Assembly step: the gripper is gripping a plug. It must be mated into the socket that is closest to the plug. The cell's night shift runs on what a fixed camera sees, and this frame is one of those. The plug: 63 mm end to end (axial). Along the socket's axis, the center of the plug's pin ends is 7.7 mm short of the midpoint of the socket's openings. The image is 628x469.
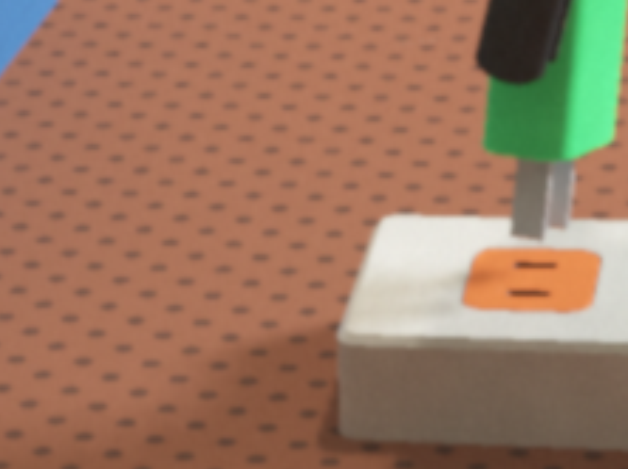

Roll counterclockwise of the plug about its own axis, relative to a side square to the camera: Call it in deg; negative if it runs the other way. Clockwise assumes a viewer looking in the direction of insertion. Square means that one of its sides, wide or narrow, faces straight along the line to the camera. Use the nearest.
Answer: -18

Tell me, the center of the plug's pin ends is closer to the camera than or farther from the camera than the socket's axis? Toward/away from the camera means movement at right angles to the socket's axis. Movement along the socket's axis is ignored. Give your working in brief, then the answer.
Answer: Tip at (539, 233), socket at (531, 279)
Gap along the axis ≈ 7.7 mm
Pushed straight in, it lands at (538, 272)
Its miss has a component of 6.1 px farther from the camera
Scale that way ≈ 2.2 px/mm
Offset = 6.1 / 2.2 = 2.8 mm
Final answer: farther

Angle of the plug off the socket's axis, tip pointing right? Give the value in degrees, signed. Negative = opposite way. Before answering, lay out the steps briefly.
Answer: Tip at (539, 233)
20 mm back along its center line: (549, 123)
If it were straight, that would be at (540, 128)
The difference has a component of 9.9 px right
At about 5.72 px/mm, that's 9.9 / 5.72 = 1.7 mm
Its tail end leans asin(1.7 / 20) = 5° that way, so its tip points left
Final answer: -5

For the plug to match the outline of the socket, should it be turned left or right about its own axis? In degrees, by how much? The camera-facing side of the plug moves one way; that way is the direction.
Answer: right, 14°

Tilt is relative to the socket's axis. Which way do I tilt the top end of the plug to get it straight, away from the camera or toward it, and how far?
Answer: Toward the camera, 11 degrees

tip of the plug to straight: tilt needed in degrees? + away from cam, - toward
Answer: +11°

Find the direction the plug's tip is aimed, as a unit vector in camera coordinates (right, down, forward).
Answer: [-0.04, 0.95, 0.30]
